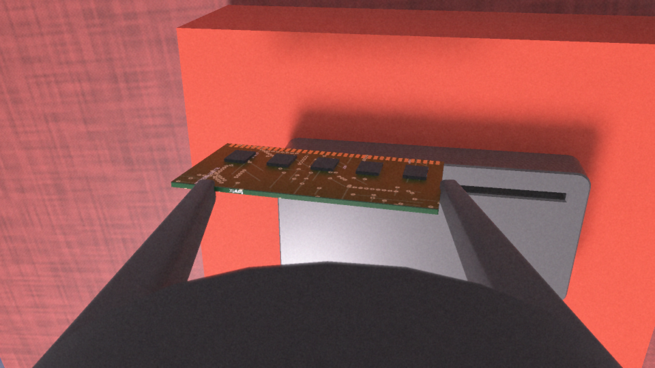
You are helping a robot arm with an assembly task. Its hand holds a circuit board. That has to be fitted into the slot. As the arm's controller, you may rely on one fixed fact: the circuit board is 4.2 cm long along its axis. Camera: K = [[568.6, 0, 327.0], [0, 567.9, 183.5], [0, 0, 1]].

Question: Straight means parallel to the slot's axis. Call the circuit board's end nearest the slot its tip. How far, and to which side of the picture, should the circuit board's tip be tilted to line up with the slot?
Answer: 3° to the left

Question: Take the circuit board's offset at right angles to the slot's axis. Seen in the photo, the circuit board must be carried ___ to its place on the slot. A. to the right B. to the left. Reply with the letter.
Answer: A

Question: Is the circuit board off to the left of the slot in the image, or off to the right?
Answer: It's off to the left.

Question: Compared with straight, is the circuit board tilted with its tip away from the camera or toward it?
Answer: It's tilted with its tip away from the camera.

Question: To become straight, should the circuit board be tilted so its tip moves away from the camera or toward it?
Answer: It should be tilted so its tip moves toward the camera.

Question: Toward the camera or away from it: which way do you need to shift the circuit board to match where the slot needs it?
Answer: Away

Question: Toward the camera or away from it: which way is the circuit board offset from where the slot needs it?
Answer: Toward

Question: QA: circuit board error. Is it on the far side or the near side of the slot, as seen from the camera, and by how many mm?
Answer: Near side, 13.2 mm
